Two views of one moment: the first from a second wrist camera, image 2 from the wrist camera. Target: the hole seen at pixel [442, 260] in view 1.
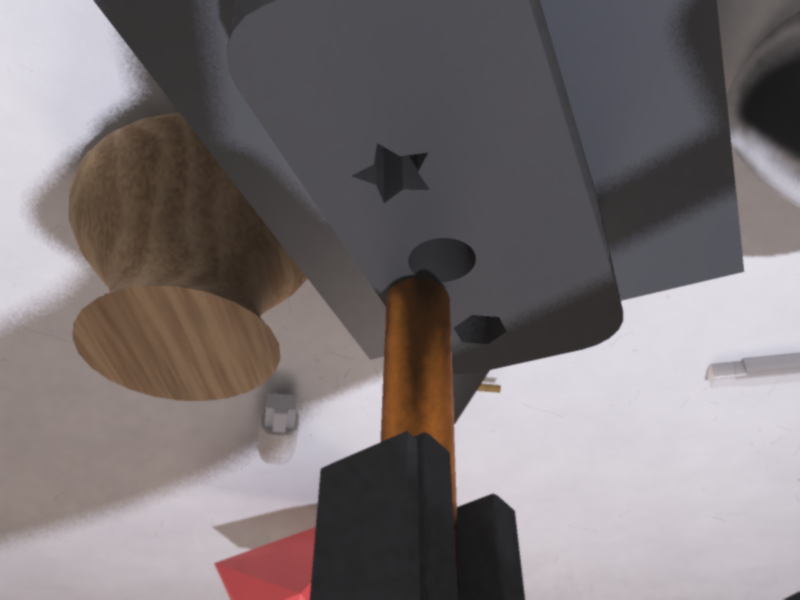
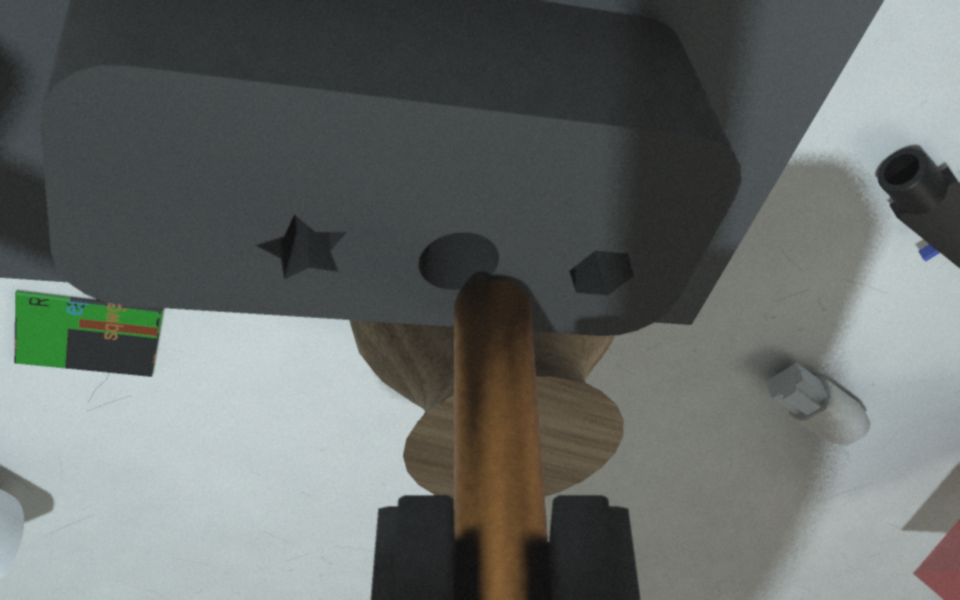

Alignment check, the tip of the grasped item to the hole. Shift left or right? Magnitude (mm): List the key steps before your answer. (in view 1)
Tip at (418, 296), hole at (442, 260)
Gap along the axis ≈ 1.0 mm
Pushed straight in, it lands at (418, 292)
Its miss has a component of 25.5 px left
Scale that way ≈ 5.71 px/mm
Offset = 25.5 / 5.71 = 4.5 mm
Final answer: 4.5 mm right
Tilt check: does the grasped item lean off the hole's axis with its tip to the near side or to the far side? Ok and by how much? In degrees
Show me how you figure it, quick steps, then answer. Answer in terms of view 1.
Tip at (418, 296)
20 mm back along its center line: (417, 384)
If it were straight, that would be at (421, 392)
The difference has a component of 7.8 px to the near side
At about 3.24 px/mm, that's 7.8 / 3.24 = 2.4 mm
Its tail end leans asin(2.4 / 20) = 7° that way, so its tip points to the far side
Final answer: 7 degrees to the far side
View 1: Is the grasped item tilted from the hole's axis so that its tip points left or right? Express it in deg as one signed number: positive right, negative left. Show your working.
Tip at (418, 296)
20 mm back along its center line: (417, 384)
If it were straight, that would be at (421, 392)
The difference has a component of 3.2 px left
At about 6.14 px/mm, that's 3.2 / 6.14 = 0.5 mm
Its tail end leans asin(0.5 / 20) = 1° that way, so its tip points right
Final answer: 1
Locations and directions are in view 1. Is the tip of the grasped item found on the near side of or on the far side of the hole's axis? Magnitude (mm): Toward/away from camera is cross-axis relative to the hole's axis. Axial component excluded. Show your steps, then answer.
View 1: tip at (418, 296), hole at (442, 260)
View 2: tip at (492, 302), hole at (458, 261)
Let g be the gap along the axis, d the offset away from view 1's camera, and s the offset to the right in view 1
s ≈ -4.5 mm
In view 1 it looks 6.1 mm out along the axis: 0.76 g + 0.65 d + 0.01 s = 6.1
In view 2 it looks 3.9 mm across the axis (right is positive): 0.79 d + 0.62 s = 3.9
Solving: g = 0.8 mm, d = 8.5 mm
Final answer: 8.5 mm to the far side
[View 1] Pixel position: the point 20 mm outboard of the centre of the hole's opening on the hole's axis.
(447, 358)
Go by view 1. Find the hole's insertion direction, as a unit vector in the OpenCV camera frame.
[-0.01, -0.79, 0.61]
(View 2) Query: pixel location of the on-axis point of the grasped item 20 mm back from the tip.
(496, 408)
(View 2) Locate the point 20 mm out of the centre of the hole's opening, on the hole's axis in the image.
(477, 371)
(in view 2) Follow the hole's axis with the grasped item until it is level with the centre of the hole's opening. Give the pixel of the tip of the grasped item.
(491, 297)
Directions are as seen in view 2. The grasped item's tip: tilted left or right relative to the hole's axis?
right
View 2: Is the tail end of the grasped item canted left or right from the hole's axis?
left
